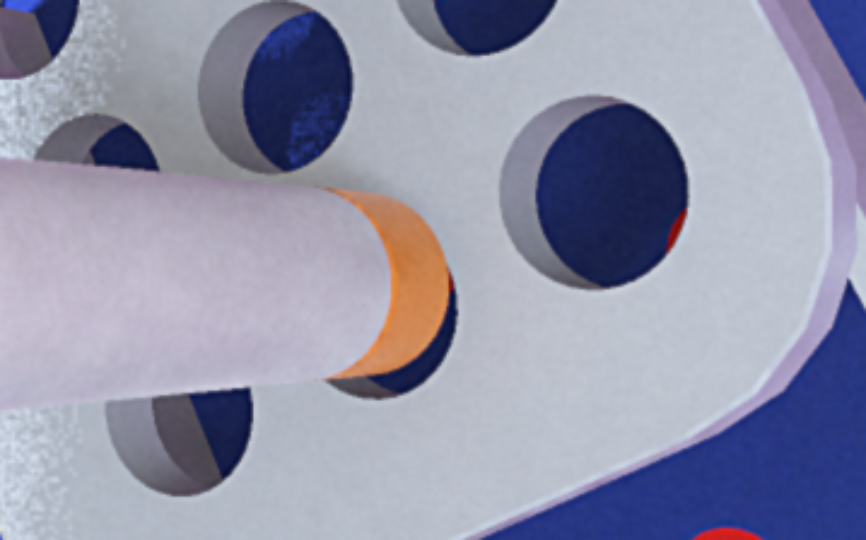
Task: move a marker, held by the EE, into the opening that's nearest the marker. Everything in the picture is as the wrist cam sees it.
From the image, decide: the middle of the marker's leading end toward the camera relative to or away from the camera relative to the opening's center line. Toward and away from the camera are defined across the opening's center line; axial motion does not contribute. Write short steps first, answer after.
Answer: Leading end at (367, 283), opening at (371, 307)
Gap along the axis ≈ 2.6 mm
Pushed straight in, it lands at (382, 283)
Its miss has a component of 11.2 px toward the camera
Scale that way ≈ 11.68 px/mm
Offset = 11.2 / 11.68 = 1.0 mm
Answer: Toward

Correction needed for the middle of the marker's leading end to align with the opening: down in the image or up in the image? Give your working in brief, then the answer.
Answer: Leading end at (367, 283), opening at (371, 307)
Gap along the axis ≈ 2.6 mm
Pushed straight in, it lands at (382, 283)
Its miss has a component of 23.8 px up in the image
Scale that way ≈ 12.85 px/mm
Offset = 23.8 / 12.85 = 1.9 mm
Answer: Down

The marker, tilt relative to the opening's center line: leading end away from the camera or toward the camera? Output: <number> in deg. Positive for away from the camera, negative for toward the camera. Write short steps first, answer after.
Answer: If it were straight, the marker would be seen about 26° from end-on
It's seen about 23° from end-on
Its rear end leans 26 - 23 = 3° toward the camera, so its leading end points away from the camera
Answer: 3
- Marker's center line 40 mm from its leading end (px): (98, 283)
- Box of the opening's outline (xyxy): [290, 215, 457, 399]
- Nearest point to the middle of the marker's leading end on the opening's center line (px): (356, 307)
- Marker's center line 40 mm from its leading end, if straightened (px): (76, 279)
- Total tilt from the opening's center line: 2 degrees
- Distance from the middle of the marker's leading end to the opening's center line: 2.1 mm
